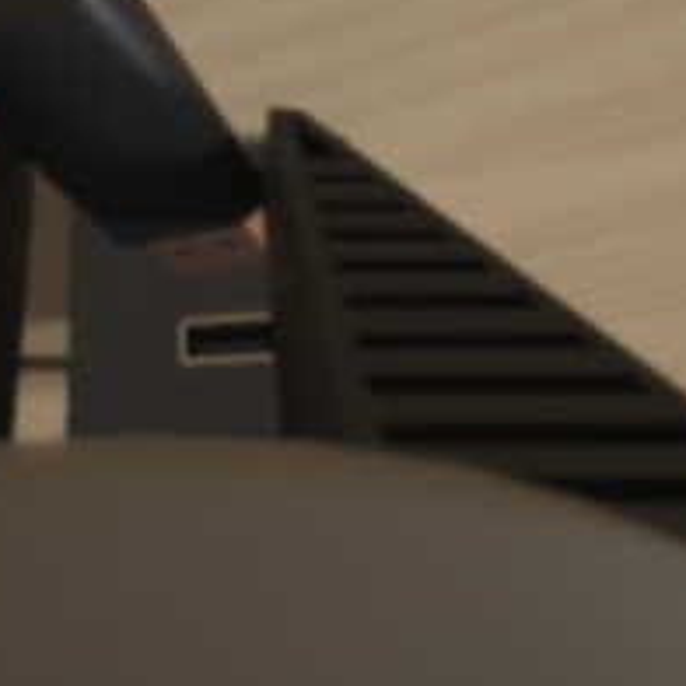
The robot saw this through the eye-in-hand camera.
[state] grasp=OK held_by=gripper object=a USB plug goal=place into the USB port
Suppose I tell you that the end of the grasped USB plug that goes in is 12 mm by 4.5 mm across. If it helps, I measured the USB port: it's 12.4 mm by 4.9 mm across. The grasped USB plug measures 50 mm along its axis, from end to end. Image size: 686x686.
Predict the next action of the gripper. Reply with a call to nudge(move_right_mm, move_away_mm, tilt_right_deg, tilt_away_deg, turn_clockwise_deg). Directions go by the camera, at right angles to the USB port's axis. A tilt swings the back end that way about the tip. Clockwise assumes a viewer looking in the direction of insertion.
nudge(-1.2, -0.8, 16, -1, -1)

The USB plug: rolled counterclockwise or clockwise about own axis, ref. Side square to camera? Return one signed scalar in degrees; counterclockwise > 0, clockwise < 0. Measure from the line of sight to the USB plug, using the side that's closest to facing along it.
-33.9

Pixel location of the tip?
(223, 250)

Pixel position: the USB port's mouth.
(230, 338)

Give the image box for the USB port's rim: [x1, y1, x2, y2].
[185, 318, 276, 358]

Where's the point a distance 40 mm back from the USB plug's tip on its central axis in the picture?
(62, 63)

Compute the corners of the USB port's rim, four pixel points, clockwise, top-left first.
(185, 325), (273, 318), (276, 352), (186, 358)

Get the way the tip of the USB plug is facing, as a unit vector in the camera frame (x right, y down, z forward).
[0.41, 0.46, 0.79]

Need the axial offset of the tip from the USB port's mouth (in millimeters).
25.3 mm

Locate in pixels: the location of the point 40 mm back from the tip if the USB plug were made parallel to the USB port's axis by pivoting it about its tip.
(186, 36)

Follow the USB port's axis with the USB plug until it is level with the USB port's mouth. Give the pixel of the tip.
(237, 331)
